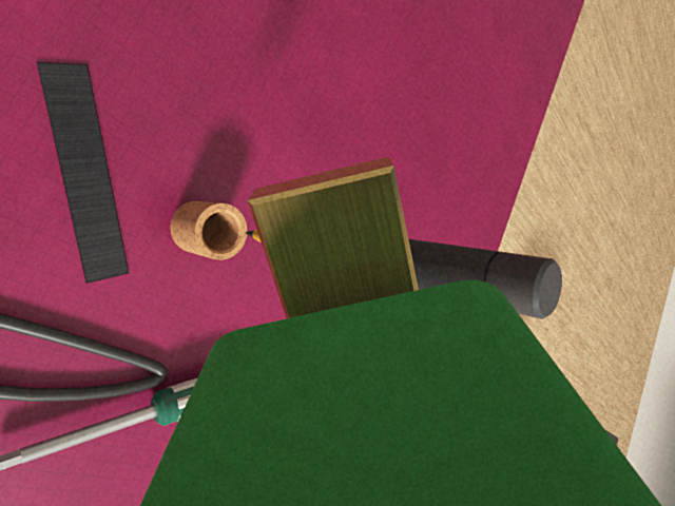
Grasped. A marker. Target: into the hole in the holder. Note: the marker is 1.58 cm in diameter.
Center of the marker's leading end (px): x=247, y=232
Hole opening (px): x=222, y=231
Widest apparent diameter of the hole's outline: 40 px
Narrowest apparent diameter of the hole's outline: 36 px
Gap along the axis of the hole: 27.3 mm
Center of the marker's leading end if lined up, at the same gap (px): x=248, y=236
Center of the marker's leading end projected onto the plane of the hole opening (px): x=220, y=228
